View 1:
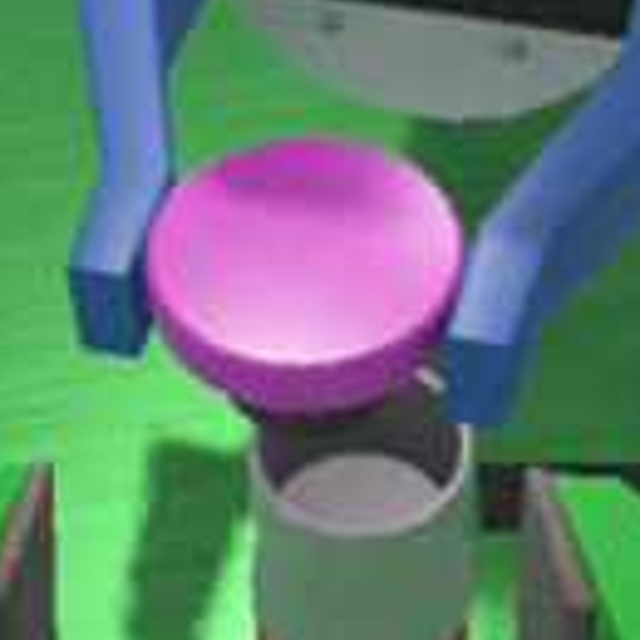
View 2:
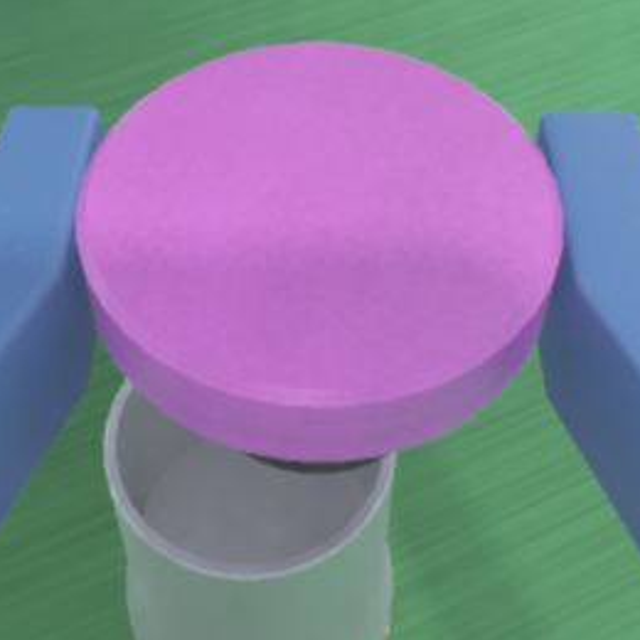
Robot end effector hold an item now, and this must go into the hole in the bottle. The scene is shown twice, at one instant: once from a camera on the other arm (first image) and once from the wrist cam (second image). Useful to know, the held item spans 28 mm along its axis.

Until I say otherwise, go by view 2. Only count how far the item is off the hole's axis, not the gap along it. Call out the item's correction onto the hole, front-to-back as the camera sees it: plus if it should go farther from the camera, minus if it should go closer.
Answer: +0.9 mm

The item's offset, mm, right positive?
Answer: 8.0 mm
